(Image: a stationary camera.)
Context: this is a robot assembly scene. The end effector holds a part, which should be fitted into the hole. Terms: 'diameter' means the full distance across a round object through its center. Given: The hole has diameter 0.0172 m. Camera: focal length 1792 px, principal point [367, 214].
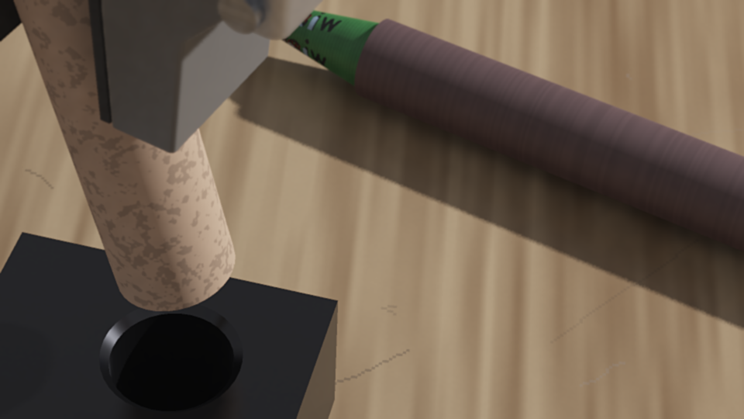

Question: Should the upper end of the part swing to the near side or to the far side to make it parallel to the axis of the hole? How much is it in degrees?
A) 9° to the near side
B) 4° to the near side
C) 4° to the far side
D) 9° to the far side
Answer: B
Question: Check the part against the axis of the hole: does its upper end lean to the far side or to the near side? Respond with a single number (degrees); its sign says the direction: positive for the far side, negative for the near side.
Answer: +4
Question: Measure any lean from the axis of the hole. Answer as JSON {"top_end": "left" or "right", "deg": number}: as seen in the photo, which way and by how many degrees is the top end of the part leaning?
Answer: {"top_end": "left", "deg": 10}
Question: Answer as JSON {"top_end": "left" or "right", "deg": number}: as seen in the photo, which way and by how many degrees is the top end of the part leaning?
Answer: {"top_end": "left", "deg": 10}
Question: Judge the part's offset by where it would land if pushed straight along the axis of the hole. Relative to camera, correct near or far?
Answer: Near
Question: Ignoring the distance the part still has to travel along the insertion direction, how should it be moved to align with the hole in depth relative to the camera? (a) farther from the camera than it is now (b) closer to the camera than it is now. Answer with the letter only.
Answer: b
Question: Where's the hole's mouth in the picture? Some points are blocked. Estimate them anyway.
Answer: [171, 355]
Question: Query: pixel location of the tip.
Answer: [178, 275]
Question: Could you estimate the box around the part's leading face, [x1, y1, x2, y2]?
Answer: [132, 241, 225, 310]
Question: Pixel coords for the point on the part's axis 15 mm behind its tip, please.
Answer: [152, 194]
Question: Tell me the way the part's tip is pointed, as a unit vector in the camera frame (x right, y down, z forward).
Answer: [0.15, 0.71, 0.69]
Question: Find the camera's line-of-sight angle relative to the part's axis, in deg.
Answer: 46
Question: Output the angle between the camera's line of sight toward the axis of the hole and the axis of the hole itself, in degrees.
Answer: 39
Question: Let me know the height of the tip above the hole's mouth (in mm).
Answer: 12.7
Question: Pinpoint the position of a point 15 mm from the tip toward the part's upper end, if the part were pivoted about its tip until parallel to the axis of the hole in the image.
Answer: [173, 196]
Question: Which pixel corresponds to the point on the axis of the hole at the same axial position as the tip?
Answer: [167, 294]
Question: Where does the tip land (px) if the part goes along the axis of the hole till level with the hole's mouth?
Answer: [182, 336]
